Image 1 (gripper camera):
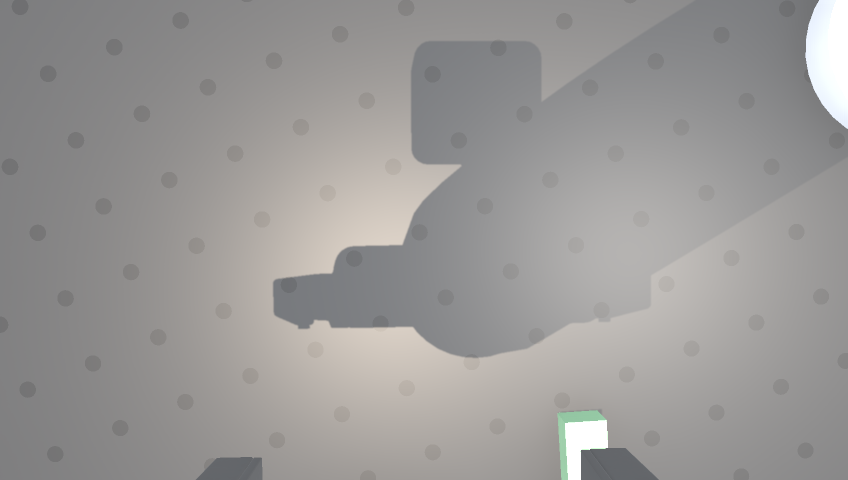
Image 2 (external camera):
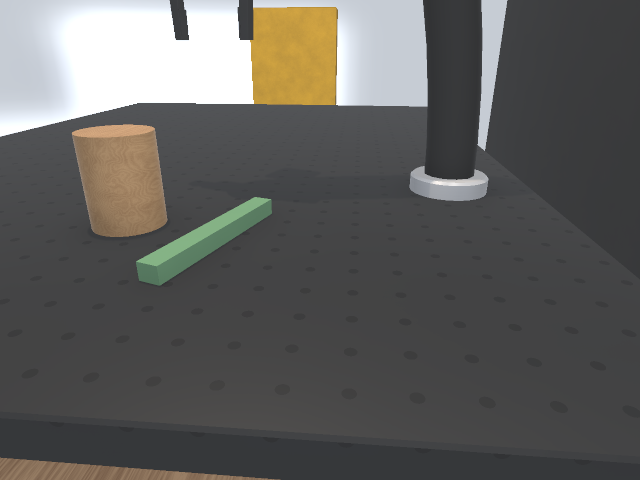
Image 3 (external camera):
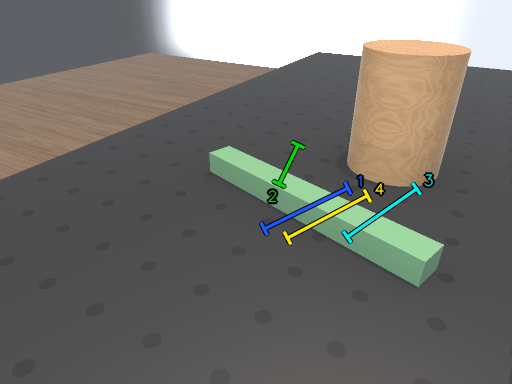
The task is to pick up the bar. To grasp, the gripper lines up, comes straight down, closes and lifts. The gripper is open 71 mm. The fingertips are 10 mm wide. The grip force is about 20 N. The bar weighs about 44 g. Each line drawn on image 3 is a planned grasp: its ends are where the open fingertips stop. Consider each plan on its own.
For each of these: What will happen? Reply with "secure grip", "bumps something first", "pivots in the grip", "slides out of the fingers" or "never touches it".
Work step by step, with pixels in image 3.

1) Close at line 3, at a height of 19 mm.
Open fingertips: (347, 237) and (416, 188)
Way in: clear.
Between the pads: nothing. They close 4 mm short of it.
Answer: never touches it

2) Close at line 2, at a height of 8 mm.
Open fingertips: (279, 184) and (298, 144)
Way in: a finger hits the bar at (285, 175).
Answer: bumps something first
